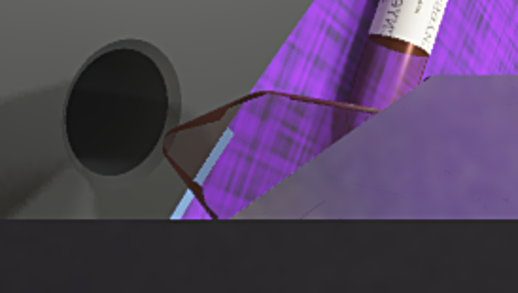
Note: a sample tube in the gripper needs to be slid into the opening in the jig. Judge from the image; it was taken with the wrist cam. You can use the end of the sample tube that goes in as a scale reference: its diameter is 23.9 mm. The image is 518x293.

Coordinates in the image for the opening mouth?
(124, 114)
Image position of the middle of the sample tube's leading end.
(175, 144)
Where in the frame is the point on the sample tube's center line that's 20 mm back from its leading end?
(252, 164)
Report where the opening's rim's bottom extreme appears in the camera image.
(106, 177)
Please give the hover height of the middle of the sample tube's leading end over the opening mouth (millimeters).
15.9 mm
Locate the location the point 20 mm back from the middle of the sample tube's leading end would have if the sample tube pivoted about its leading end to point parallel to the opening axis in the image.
(254, 169)
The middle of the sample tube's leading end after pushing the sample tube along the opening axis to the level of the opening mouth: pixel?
(124, 128)
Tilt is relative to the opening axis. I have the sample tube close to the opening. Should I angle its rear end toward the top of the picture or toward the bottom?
Bottom
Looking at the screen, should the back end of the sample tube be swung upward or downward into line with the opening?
downward
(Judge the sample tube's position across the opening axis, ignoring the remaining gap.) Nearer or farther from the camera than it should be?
farther
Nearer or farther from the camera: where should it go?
nearer
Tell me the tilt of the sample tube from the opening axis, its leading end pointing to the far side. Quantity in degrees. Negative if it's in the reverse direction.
2
